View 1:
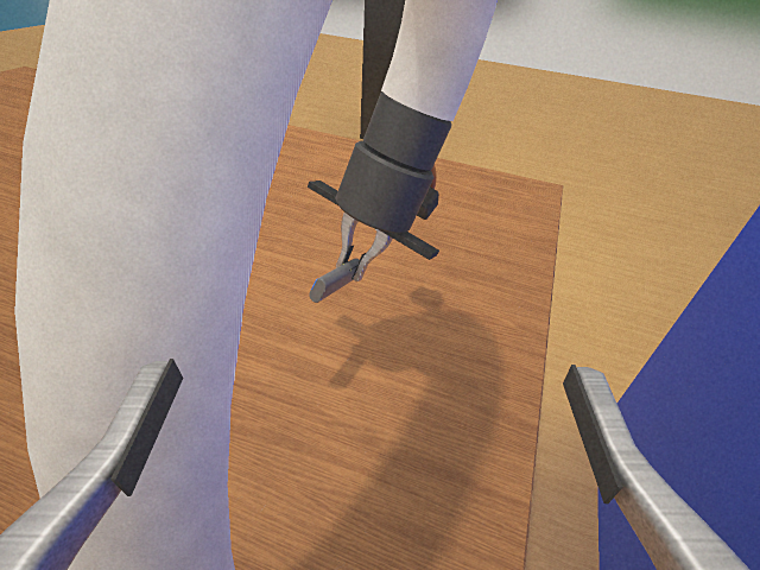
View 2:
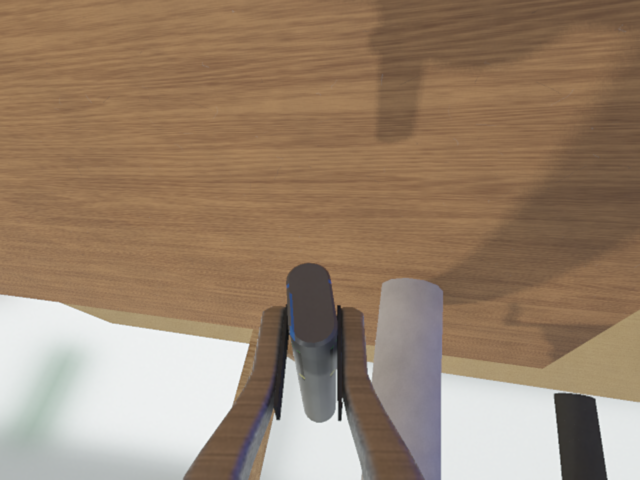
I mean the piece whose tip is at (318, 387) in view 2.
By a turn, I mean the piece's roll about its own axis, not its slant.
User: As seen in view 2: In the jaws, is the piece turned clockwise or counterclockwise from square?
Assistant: counterclockwise
